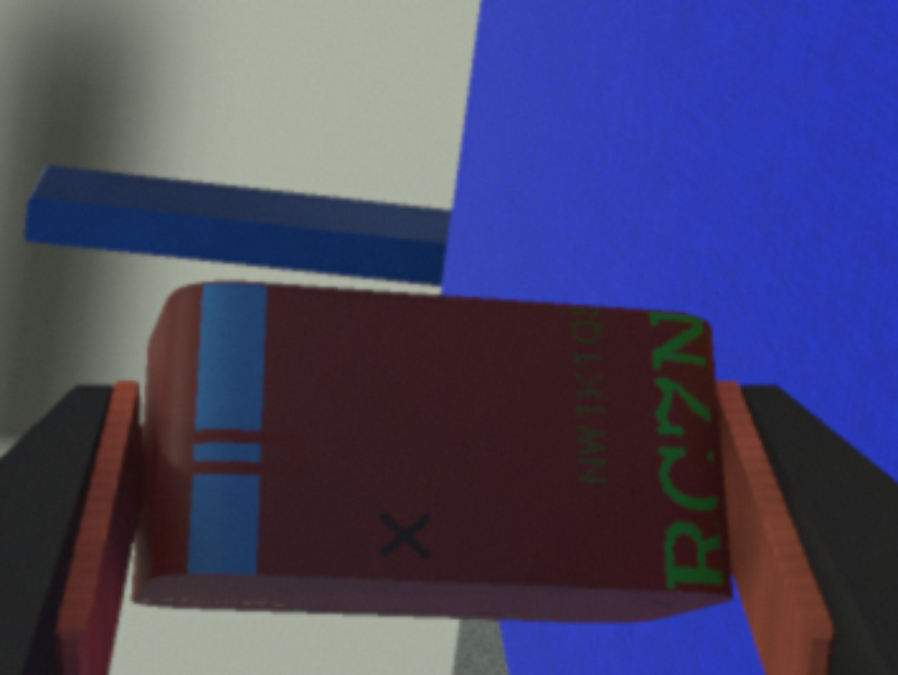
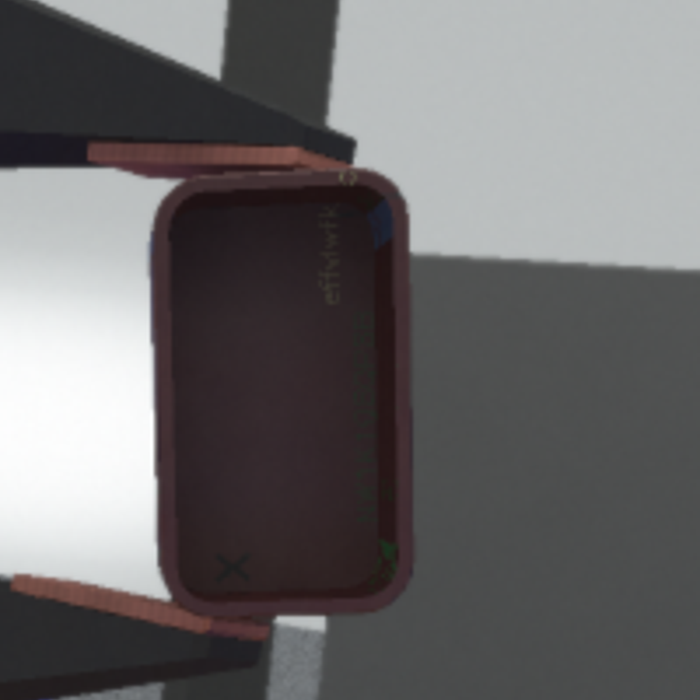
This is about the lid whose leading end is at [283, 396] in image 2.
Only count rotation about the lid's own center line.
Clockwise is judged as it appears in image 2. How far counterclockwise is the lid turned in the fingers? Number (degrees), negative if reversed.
12
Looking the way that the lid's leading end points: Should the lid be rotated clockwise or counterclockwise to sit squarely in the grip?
counterclockwise
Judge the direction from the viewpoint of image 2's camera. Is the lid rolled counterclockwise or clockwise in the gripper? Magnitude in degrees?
counterclockwise, 12 degrees
